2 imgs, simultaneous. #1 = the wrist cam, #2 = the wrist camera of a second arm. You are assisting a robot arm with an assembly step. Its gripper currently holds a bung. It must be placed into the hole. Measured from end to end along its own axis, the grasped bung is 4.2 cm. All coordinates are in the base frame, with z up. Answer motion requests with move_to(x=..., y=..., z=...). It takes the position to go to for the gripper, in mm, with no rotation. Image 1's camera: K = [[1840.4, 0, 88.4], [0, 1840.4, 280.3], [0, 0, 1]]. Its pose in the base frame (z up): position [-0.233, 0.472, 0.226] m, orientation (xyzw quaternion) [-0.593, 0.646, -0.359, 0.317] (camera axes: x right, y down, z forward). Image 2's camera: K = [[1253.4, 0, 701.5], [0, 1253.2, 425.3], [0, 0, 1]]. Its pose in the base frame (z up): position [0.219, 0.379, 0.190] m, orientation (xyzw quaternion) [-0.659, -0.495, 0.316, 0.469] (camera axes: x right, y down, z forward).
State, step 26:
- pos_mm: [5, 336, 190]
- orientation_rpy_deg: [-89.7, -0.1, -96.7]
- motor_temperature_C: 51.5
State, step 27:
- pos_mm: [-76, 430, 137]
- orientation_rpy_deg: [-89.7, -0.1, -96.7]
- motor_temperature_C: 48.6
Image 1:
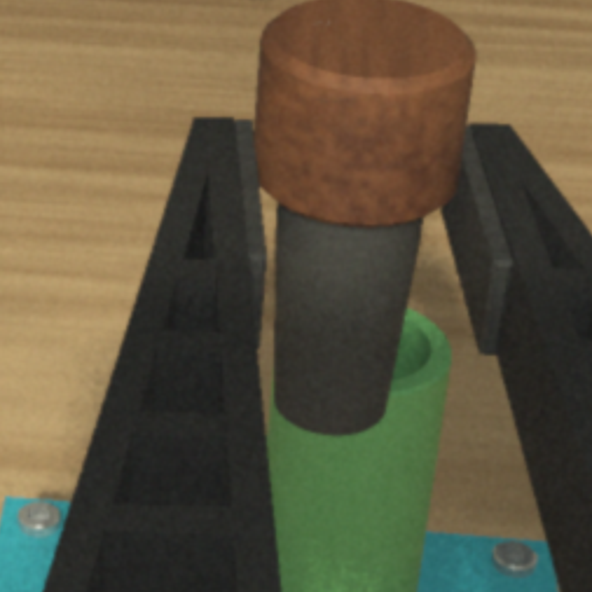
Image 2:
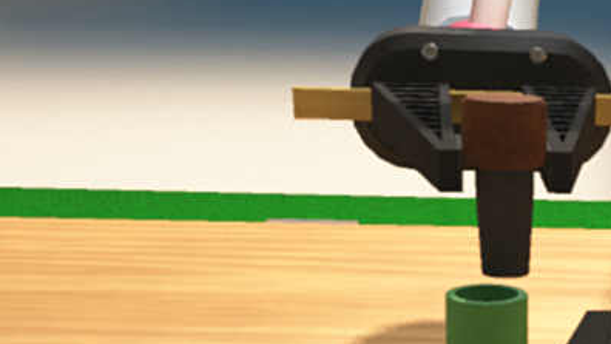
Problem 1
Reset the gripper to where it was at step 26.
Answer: move_to(x=5, y=336, z=190)
